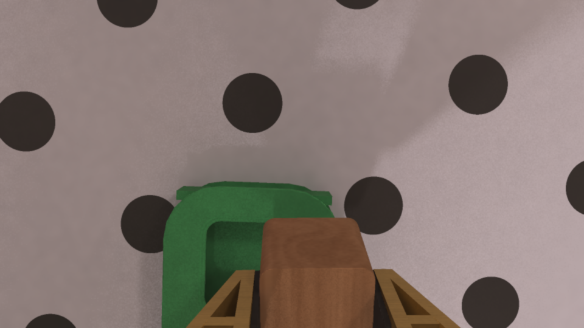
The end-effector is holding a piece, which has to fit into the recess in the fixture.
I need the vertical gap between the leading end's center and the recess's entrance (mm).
18.2 mm
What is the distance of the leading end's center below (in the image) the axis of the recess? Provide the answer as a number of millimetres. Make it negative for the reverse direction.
-7.0
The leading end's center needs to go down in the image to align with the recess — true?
yes
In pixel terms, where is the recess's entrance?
[251, 268]
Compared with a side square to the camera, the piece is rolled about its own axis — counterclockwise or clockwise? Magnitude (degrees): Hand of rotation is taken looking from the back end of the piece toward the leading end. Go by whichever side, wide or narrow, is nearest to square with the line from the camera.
clockwise, 6°
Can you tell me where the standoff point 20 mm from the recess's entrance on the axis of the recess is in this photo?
[247, 286]
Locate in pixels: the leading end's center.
[310, 260]
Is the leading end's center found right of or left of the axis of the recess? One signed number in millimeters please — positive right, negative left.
18.2
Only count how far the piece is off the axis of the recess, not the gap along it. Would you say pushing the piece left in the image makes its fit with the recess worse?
No
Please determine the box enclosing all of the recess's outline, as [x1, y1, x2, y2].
[203, 221, 299, 315]
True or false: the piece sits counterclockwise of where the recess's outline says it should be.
True.
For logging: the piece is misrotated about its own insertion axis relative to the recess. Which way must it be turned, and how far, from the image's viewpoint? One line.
clockwise 2 degrees
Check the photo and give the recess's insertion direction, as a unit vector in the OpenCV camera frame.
[-0.02, -0.08, 1.00]
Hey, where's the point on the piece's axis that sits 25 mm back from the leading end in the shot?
[315, 308]
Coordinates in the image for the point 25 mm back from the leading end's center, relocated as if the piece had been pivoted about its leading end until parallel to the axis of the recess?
[315, 286]
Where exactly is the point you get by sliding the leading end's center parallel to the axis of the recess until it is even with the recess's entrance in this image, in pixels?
[307, 246]
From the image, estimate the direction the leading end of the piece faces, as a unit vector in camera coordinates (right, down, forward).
[-0.02, -0.30, 0.95]
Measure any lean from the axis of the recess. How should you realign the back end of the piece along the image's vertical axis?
Tilt it up
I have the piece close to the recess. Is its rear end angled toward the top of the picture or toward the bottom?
Bottom
